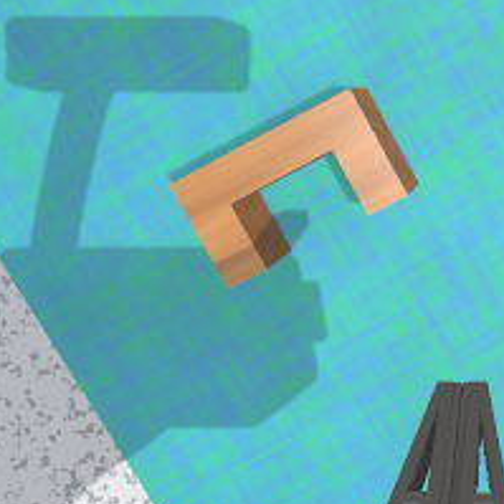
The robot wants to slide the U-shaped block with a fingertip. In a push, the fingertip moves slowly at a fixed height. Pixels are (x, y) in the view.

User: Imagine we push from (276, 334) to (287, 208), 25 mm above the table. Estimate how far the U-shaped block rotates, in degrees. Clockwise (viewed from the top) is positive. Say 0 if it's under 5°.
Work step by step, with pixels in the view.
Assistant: In the view, it goes mostly up.
The center of mass is at (294, 174). Projected to the push's height, it's at (287, 177).
The push's line passes through the center of mass.
Pushing up, through the center of mass, slides it with almost no turn.
Answer: 0
